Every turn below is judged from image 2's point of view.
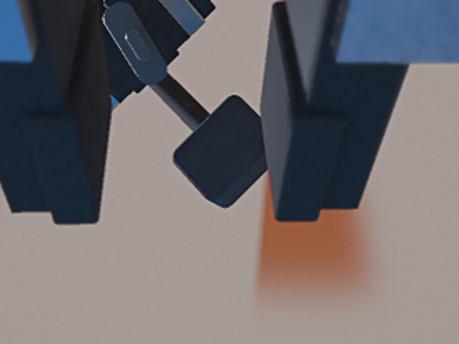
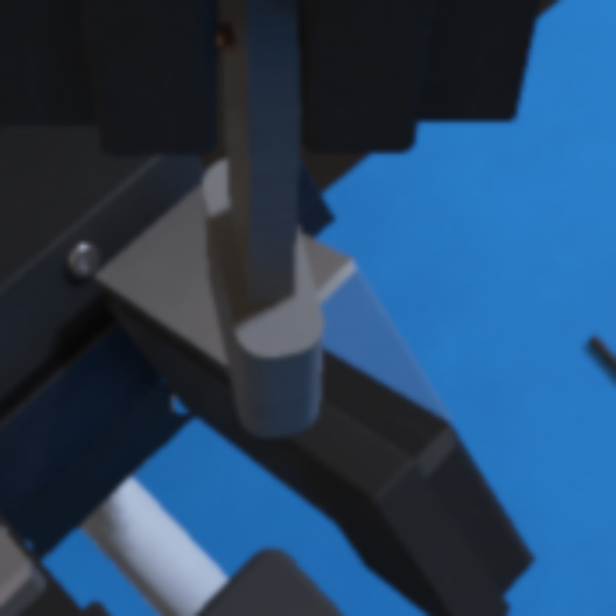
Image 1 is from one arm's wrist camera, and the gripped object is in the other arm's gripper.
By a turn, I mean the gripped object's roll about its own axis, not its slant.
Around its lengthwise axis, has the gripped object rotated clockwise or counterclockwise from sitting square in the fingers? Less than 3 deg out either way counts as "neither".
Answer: counterclockwise
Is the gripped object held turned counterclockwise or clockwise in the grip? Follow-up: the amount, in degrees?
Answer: 11 deg counterclockwise
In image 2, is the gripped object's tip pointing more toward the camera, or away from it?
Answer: away
